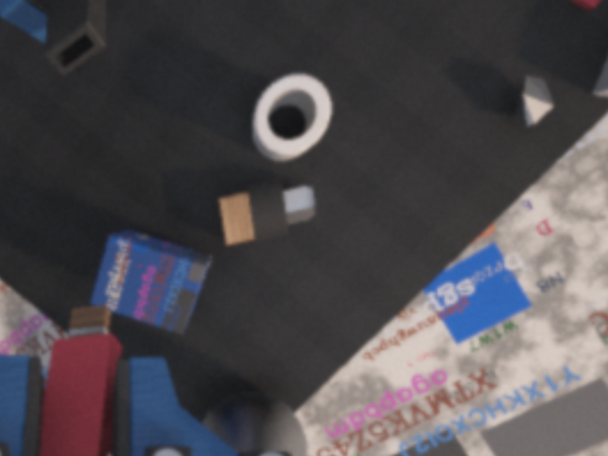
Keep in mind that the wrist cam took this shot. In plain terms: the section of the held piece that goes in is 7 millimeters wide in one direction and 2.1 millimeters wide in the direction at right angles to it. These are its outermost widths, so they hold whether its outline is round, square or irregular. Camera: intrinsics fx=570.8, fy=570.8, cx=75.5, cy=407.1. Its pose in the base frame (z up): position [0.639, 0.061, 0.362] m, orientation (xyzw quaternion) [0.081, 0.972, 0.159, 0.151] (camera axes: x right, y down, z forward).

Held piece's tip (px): (91, 309)
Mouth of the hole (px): (74, 51)
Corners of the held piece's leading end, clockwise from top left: (72, 309), (106, 304), (110, 310), (76, 314)
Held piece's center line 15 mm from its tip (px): (82, 382)
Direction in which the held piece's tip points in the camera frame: [0.12, -0.92, 0.36]
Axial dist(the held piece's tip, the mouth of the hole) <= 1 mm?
No
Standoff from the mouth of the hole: 49.5 mm
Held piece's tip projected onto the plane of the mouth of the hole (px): (94, 126)
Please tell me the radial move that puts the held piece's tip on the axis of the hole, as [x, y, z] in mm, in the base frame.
[-1.5, -12.2, 12.6]
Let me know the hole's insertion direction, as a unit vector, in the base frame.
[0.01, -0.72, -0.69]
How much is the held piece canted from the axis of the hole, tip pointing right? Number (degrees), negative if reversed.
5
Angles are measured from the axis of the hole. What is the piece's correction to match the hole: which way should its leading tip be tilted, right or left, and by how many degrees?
Left, 5 degrees
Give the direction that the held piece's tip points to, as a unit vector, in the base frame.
[-0.10, -0.74, -0.67]
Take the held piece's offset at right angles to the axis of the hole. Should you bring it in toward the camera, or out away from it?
In toward the camera
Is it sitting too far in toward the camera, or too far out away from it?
Too far out away from it
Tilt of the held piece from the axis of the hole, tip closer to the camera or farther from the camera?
Closer
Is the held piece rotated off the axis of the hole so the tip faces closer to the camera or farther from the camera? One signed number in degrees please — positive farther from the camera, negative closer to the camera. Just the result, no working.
-4
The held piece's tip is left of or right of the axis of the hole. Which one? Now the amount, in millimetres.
4.7 mm right
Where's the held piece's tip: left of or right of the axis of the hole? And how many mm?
4.7 mm right
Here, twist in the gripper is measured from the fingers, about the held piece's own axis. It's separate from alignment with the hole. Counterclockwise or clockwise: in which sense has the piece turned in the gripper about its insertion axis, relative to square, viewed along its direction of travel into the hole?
Counterclockwise
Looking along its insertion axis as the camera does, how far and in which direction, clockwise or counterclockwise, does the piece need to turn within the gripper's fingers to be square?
It needs to turn 25° clockwise in the fingers.
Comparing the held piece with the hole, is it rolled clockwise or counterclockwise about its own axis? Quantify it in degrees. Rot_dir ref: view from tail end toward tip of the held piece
14° clockwise
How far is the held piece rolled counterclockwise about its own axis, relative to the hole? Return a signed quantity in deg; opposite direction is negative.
-14
